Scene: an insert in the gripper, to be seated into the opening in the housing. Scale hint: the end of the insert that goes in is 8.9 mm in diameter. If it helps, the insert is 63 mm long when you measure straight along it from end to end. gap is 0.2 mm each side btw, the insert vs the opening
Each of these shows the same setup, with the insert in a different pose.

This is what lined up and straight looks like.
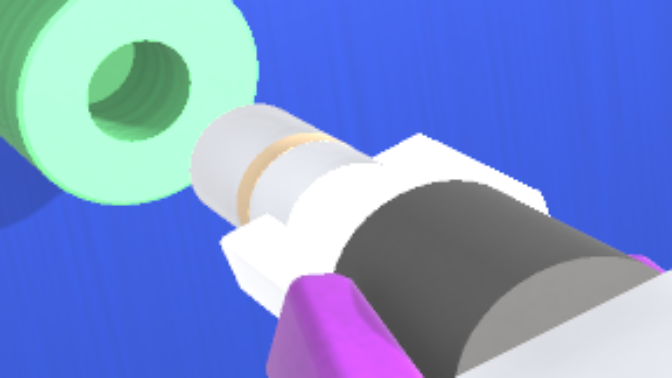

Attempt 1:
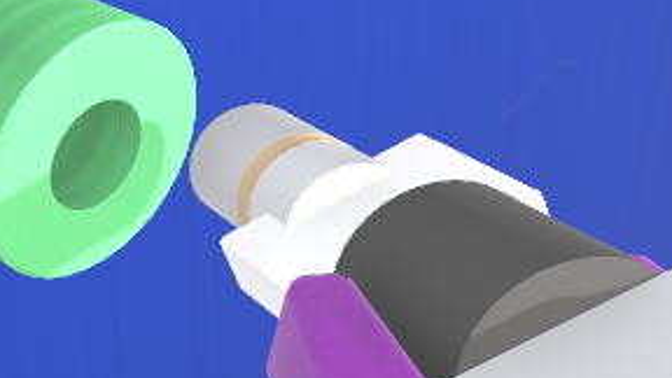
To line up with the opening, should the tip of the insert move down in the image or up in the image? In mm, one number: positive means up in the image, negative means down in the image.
-4.5
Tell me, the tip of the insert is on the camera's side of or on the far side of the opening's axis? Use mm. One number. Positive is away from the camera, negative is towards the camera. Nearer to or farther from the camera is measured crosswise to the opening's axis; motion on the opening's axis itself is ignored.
7.5
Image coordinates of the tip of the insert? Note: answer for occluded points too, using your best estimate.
[245, 159]
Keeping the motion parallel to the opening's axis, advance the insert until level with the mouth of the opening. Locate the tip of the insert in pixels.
[179, 129]
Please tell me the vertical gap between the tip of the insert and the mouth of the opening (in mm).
6.6
